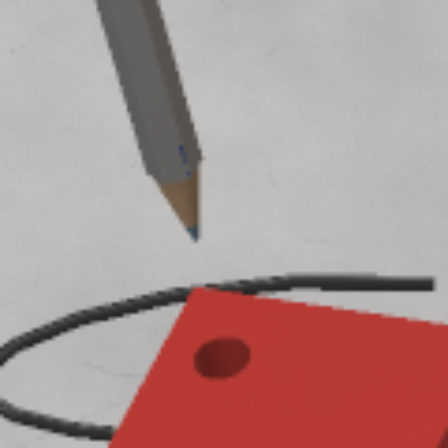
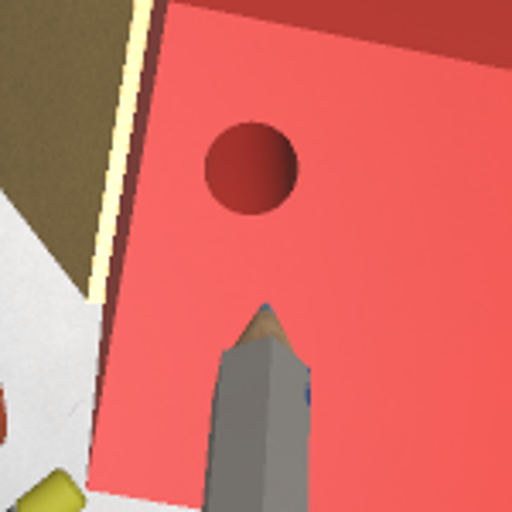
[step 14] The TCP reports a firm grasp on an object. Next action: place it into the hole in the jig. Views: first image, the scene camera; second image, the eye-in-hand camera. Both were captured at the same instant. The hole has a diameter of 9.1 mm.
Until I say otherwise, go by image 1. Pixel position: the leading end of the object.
[196, 239]
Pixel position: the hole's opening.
[222, 358]
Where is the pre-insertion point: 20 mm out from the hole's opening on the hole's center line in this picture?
[198, 272]
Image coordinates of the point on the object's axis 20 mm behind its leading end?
[168, 144]
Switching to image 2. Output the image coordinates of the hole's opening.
[251, 169]
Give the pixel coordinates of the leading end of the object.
[265, 307]
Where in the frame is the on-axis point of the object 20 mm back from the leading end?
[260, 408]
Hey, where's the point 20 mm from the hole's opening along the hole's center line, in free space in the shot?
[251, 261]
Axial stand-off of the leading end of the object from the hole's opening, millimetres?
28.0 mm
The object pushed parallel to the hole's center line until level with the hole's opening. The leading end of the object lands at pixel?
[264, 174]
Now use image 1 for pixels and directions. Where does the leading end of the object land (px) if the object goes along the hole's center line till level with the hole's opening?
[229, 360]
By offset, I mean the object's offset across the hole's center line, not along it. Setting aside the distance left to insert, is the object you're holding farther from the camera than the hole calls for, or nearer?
Nearer
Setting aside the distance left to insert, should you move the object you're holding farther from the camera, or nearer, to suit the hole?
Farther
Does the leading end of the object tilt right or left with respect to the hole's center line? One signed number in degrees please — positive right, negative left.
+1
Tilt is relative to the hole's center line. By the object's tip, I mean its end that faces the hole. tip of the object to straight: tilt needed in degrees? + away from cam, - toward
+3°
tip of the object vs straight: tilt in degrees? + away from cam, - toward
-3°
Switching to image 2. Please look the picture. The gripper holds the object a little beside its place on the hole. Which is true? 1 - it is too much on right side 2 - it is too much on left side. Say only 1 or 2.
1
